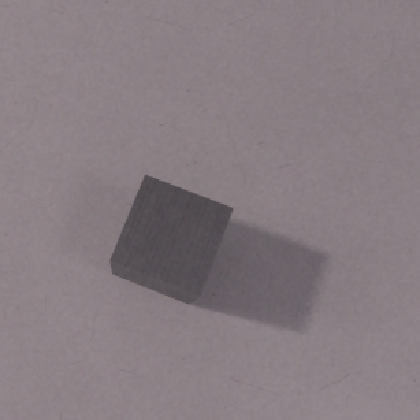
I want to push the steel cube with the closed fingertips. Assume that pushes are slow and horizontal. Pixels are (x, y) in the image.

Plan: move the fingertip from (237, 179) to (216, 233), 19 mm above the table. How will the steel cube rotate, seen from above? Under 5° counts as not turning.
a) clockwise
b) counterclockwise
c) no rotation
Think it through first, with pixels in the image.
In the image, it goes mostly down.
The center of mass is at (168, 243).
The push's line passes right of the center of mass.
Pushing down, right of the center of mass, turns it clockwise.
Answer: a
